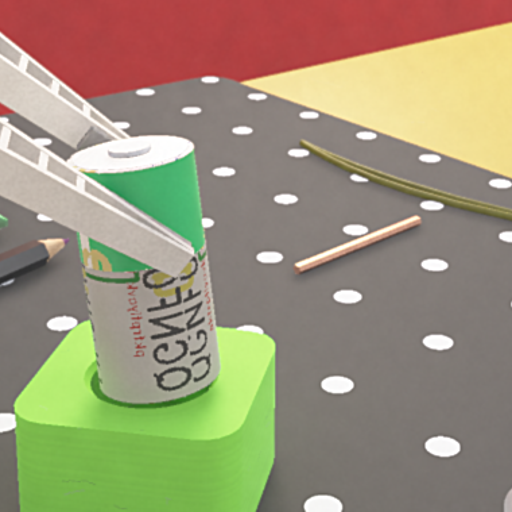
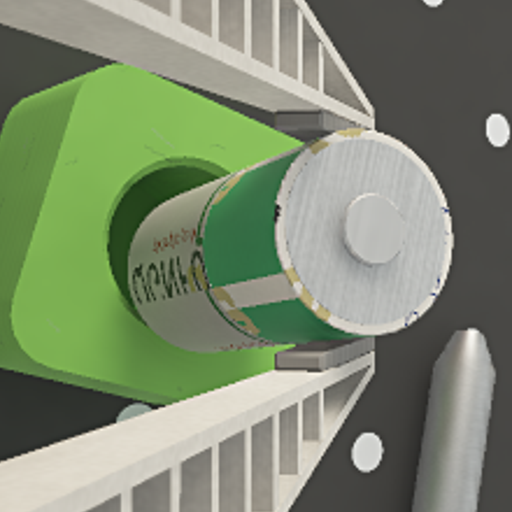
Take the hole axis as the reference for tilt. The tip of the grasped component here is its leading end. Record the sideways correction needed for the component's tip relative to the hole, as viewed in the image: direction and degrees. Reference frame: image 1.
Left, 6°

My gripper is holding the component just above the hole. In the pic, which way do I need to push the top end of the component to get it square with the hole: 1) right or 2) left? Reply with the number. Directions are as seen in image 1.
1

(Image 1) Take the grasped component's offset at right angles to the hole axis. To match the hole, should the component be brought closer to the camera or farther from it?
Farther

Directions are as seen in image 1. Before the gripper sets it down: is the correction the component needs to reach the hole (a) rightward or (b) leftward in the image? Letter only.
b

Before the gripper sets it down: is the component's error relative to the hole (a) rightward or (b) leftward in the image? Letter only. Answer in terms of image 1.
a

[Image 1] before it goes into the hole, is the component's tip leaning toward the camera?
yes

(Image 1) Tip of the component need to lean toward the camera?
No

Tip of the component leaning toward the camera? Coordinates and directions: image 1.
Yes
